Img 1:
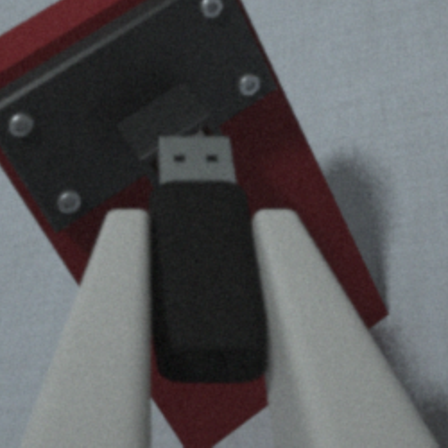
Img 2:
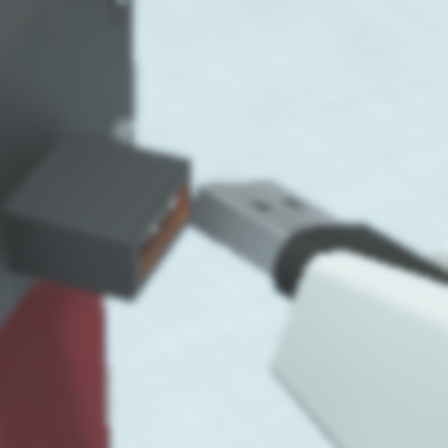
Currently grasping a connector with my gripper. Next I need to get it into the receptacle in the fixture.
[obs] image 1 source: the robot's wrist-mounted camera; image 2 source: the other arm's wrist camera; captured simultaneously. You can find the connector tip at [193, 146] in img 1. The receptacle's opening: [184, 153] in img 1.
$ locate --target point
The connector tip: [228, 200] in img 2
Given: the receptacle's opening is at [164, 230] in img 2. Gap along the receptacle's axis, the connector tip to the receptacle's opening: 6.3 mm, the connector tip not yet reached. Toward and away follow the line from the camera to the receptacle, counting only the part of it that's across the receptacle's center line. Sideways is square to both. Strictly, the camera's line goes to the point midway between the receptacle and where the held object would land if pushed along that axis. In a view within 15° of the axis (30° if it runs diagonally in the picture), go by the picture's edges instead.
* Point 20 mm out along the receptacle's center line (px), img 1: [231, 214]
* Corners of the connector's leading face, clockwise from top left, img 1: [158, 136], [228, 136], [227, 156], [158, 156]
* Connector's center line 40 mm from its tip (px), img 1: [211, 360]
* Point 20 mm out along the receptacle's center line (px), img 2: [352, 278]
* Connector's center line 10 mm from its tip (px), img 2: [303, 245]
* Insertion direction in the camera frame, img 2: [-0.92, -0.26, 0.30]
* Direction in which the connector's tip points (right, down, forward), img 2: [-0.71, -0.48, 0.52]
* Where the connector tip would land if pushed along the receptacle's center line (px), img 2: [169, 186]
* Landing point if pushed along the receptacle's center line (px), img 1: [180, 129]
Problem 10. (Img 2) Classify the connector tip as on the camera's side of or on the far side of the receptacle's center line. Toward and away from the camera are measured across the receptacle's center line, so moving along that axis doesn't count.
Camera's side
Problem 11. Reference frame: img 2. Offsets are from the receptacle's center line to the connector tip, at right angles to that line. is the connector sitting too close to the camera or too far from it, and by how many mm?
too close to the camera, 1.9 mm
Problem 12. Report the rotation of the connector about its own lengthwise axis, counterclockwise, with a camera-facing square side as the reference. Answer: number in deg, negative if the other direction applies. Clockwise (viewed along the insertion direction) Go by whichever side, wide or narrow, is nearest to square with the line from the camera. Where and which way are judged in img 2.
20
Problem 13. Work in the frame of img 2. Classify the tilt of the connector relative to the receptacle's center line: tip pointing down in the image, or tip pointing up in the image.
Up
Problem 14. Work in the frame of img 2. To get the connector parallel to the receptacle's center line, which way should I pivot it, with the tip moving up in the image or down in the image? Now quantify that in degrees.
Down, 15 degrees
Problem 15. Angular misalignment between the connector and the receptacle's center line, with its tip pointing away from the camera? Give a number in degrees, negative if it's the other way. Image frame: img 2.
16
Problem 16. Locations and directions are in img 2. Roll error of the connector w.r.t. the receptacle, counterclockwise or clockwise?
Clockwise
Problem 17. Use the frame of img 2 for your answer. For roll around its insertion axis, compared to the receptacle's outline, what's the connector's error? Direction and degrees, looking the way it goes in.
Clockwise 25°
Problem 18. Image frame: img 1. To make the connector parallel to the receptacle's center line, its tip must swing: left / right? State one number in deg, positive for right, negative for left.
-22
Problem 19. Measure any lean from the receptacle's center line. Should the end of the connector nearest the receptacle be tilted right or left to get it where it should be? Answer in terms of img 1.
left
